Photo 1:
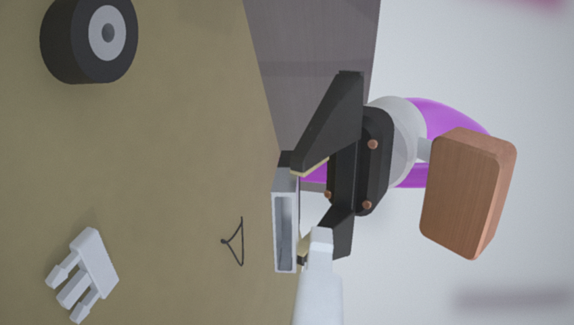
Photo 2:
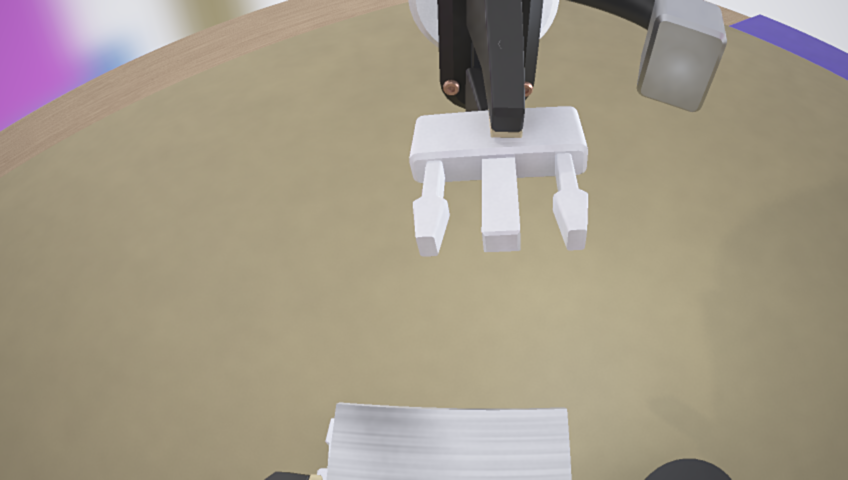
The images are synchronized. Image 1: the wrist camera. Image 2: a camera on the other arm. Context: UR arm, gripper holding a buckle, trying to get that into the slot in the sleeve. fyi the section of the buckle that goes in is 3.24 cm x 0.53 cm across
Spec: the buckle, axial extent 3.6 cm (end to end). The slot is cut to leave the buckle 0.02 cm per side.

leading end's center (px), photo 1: (312, 271)
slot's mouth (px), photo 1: (283, 236)
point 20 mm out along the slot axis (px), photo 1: (278, 274)
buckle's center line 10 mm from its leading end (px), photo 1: (310, 296)
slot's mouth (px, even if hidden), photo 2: (451, 415)
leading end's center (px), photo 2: (501, 243)
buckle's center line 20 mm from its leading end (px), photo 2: (499, 168)
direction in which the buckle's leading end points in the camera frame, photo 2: [-0.09, 0.74, -0.66]
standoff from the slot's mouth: 27.0 mm
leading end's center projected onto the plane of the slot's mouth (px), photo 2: (508, 394)
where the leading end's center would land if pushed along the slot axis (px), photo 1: (313, 218)
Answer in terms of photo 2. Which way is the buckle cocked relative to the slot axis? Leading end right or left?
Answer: left
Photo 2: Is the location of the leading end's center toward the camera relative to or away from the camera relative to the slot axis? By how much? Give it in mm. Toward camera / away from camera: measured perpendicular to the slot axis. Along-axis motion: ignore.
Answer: toward, 9.8 mm
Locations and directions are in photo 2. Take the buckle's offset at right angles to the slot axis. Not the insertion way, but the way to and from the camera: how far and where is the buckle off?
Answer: 9.8 mm too close to the camera
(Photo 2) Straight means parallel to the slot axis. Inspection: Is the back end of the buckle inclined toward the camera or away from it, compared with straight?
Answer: The back end is inclined 3° away from the camera.
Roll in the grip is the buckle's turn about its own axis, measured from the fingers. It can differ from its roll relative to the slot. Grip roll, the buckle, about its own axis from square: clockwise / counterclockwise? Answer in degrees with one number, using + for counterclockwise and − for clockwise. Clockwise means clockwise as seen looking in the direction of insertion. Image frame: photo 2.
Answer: -7
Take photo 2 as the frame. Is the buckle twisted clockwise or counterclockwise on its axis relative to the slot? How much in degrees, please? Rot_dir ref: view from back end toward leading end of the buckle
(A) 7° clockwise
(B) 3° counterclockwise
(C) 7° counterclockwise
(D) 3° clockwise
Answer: A
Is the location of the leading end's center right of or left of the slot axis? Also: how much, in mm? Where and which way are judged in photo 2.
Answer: right, 8.5 mm
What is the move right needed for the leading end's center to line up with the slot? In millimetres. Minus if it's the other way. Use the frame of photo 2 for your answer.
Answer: -8.5
